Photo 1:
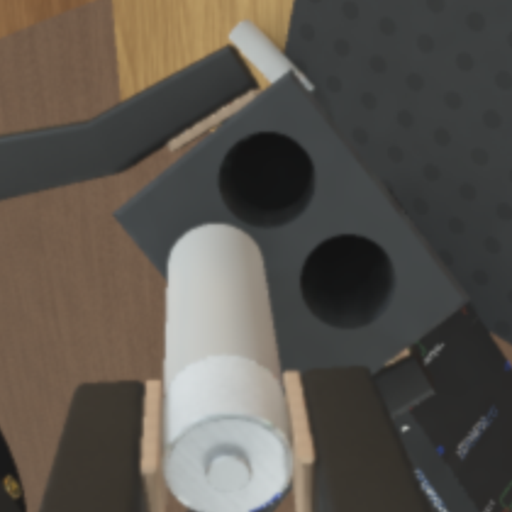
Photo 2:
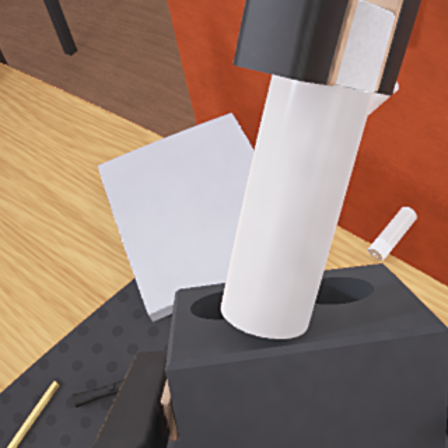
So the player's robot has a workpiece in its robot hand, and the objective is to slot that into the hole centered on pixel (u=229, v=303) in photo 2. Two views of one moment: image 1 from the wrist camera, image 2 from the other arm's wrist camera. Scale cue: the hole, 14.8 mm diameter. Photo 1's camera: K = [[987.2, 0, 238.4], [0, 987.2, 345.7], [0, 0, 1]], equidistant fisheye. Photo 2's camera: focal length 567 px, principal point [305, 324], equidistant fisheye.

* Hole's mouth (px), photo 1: [267, 180]
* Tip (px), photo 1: [215, 266]
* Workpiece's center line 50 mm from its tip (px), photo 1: [228, 468]
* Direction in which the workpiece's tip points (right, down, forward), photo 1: [-0.05, -0.50, 0.86]
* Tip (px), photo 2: [264, 317]
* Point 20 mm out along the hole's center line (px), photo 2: [216, 197]
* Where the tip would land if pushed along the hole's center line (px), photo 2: [265, 329]
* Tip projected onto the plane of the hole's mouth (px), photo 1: [216, 264]

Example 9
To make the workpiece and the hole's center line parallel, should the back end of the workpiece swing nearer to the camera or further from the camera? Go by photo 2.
Further

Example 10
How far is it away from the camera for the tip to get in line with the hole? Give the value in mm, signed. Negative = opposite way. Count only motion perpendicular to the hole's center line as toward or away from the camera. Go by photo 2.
+14.0

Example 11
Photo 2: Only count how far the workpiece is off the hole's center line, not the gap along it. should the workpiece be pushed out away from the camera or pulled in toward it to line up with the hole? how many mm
pushed out away from the camera, 14.0 mm

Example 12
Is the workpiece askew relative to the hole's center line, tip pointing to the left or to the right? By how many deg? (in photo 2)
Left, 17 degrees

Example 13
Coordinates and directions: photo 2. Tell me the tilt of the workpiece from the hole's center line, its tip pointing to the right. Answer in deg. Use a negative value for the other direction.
-17
